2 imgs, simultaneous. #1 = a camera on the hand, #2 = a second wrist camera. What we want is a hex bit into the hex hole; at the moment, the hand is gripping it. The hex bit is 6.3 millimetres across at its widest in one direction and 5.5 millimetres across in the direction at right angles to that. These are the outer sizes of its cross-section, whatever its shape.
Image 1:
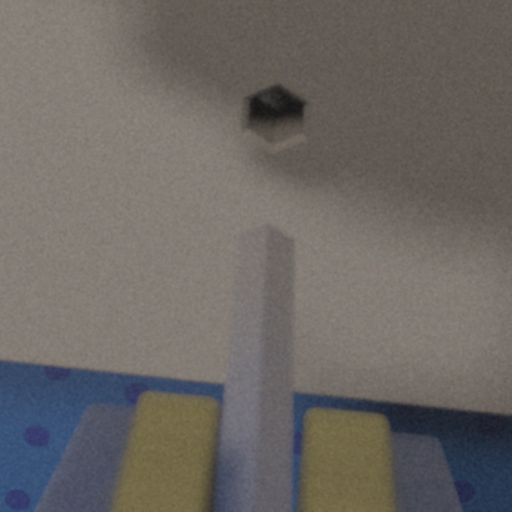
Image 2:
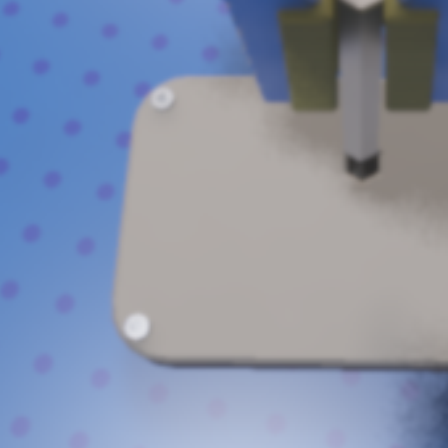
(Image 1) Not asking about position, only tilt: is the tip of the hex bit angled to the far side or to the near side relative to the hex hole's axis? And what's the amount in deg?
0°
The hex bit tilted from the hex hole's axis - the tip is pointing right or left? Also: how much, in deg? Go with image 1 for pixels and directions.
left, 1°
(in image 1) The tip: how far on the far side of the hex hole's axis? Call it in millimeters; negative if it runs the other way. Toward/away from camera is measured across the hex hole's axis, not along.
3.8
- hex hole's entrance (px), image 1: (275, 118)
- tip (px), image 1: (265, 249)
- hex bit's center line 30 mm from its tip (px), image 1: (256, 439)
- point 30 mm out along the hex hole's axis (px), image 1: (264, 252)
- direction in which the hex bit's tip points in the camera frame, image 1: [0.09, -0.35, 0.93]
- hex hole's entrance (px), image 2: (362, 162)
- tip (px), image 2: (360, 143)
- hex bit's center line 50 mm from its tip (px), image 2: (361, 10)
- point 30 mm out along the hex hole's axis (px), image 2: (360, 105)
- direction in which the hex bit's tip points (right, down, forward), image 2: [-0.02, 0.42, 0.91]
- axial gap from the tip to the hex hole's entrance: 22.6 mm
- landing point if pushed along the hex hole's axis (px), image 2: (362, 182)
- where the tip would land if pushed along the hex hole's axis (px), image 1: (273, 150)
